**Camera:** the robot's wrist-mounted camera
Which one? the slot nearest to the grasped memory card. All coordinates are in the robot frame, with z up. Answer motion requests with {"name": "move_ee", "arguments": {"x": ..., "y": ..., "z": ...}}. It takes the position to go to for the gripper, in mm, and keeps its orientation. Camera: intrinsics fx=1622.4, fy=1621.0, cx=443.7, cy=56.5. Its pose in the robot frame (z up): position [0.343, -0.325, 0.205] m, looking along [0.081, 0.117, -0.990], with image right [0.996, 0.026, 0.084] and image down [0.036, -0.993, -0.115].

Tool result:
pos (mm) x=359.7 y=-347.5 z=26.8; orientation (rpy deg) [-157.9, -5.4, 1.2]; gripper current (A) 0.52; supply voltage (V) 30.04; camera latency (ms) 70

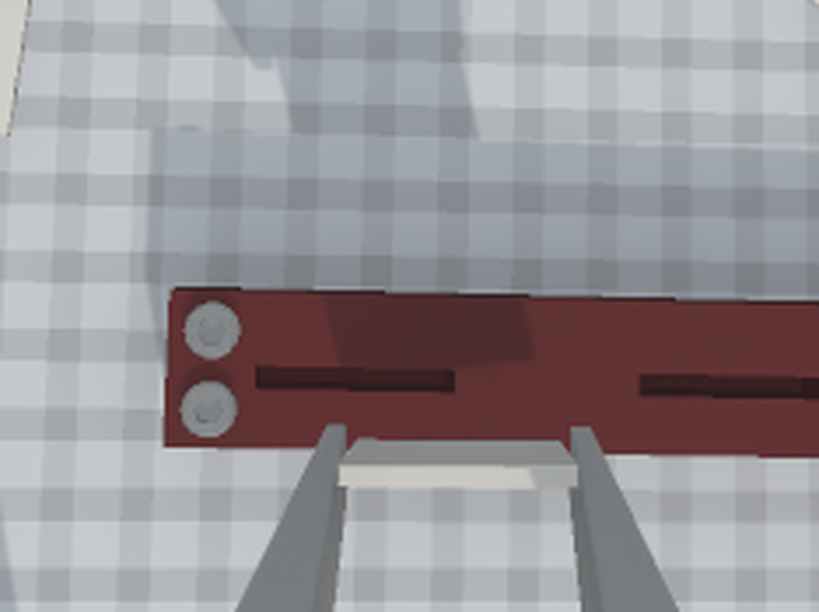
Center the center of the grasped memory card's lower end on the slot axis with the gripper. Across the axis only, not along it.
{"name": "move_ee", "arguments": {"x": 347.5, "y": -340.2, "z": 26.8}}
